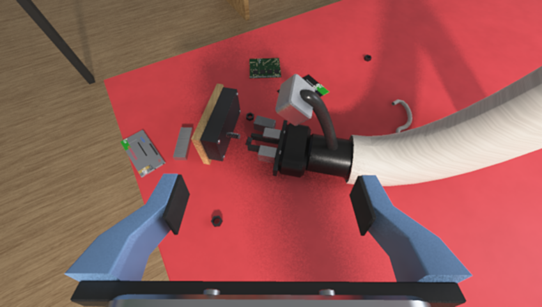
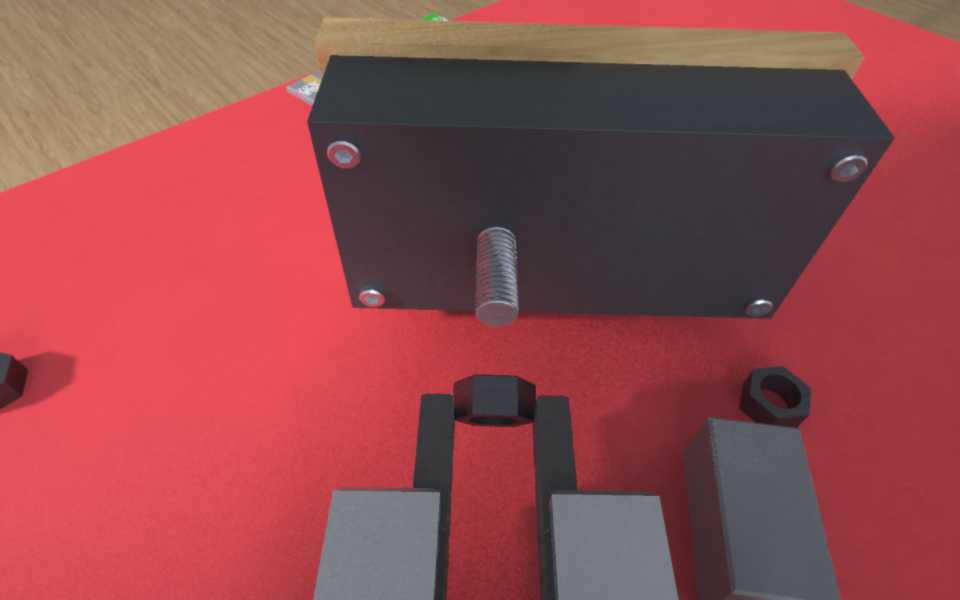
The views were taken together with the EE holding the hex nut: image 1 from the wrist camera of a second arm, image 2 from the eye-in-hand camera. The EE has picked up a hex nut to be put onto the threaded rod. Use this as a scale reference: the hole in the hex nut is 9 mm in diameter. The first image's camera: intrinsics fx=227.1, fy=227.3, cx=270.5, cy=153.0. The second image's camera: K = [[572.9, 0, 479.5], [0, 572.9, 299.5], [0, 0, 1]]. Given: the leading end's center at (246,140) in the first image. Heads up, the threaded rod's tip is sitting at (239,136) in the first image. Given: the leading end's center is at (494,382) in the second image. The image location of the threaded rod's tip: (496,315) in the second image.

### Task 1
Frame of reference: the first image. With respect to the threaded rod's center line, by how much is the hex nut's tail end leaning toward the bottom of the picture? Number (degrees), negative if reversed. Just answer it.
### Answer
10

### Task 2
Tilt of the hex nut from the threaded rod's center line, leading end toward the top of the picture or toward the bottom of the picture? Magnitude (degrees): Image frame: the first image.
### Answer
10 degrees up

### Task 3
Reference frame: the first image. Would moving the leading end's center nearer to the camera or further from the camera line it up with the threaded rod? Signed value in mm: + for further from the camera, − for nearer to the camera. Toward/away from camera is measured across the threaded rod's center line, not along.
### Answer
-5.9

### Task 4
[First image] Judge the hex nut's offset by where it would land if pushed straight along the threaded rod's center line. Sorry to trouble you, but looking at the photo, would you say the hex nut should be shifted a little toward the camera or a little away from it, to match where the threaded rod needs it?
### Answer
toward

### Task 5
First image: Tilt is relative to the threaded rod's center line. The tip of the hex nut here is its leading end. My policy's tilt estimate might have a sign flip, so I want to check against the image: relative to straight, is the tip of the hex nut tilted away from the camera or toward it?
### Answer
The tip is tilted toward the camera.

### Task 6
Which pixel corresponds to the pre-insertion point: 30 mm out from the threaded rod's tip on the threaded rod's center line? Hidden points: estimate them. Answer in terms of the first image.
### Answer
(259,140)

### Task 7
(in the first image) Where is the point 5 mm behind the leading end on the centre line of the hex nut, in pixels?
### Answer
(249,141)

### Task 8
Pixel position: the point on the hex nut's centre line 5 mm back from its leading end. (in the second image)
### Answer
(494,410)

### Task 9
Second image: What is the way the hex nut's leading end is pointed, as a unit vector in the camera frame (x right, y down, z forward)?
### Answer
[0.03, -0.93, 0.36]

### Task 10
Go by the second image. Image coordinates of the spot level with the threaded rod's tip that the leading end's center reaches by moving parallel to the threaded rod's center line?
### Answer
(494,337)

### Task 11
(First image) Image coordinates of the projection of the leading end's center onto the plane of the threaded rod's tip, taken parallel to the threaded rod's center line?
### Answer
(240,139)

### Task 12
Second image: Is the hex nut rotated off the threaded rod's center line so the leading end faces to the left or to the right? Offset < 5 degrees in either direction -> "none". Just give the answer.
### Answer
none
